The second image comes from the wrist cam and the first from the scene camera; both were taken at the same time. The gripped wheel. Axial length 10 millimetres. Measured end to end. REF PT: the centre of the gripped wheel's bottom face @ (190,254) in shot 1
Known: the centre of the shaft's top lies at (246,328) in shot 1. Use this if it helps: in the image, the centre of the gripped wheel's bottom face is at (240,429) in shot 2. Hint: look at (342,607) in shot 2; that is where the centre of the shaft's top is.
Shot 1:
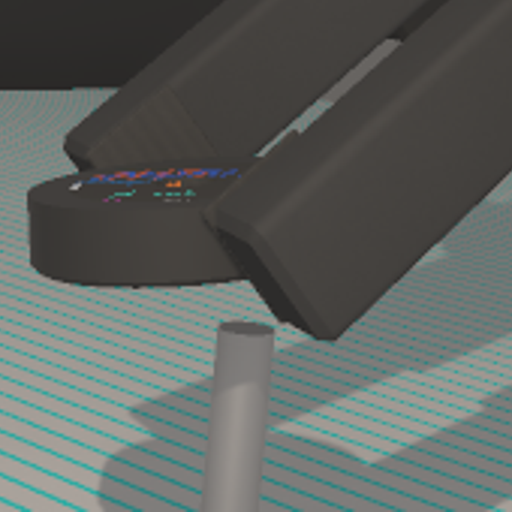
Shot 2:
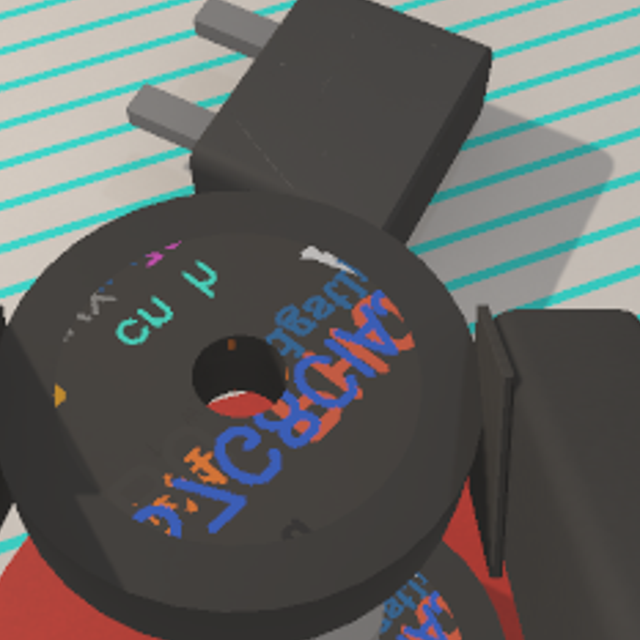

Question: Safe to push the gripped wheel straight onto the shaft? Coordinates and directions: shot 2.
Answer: No. Tilt the gripped wheel's upper end 4.1° left and 7.3° toward the camera, pivoting on its bottom. Shift the gripped wheel 8.1 mm right and 14.9 mm toward the camera. Then slide it straight on.
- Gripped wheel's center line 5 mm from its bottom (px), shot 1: (188,217)
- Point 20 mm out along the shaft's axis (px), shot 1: (259,187)
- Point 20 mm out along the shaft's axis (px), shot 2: (344,553)
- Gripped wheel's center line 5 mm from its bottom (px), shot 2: (240,403)
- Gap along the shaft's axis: 12.6 mm
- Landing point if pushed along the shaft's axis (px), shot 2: (249,473)
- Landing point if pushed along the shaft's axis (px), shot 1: (181,348)
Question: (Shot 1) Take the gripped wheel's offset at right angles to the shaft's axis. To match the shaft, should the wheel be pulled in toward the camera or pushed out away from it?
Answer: Pushed out
